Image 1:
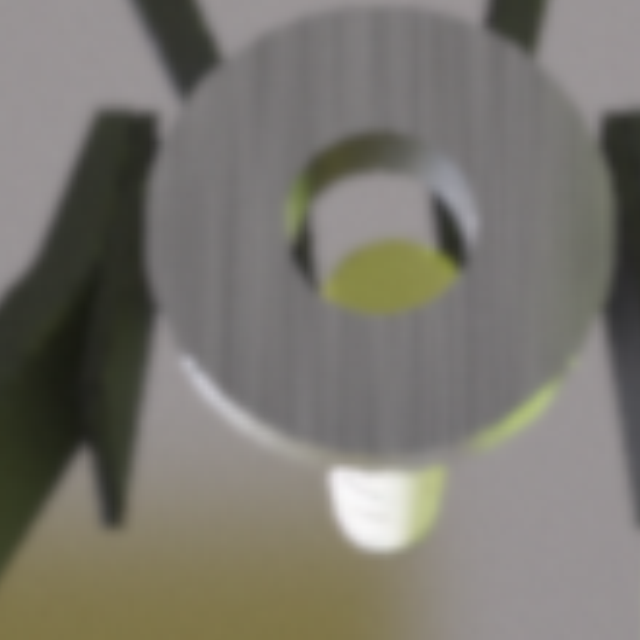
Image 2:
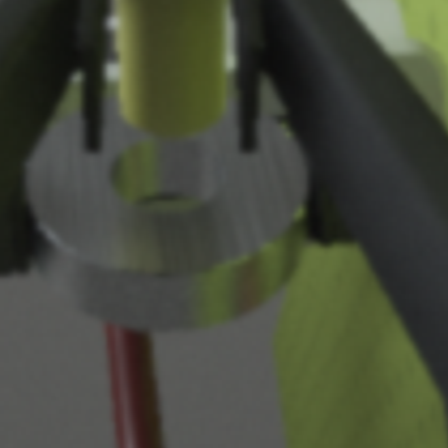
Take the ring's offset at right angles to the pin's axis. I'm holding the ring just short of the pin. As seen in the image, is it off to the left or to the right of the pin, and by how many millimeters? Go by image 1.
To the left, 1.4 mm

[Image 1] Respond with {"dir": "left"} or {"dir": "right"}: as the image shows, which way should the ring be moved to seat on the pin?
{"dir": "right"}

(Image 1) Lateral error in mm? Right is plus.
-1.4 mm

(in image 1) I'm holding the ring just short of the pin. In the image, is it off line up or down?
up

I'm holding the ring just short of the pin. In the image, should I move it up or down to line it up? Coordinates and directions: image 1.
down

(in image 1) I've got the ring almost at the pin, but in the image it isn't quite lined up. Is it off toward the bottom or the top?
top
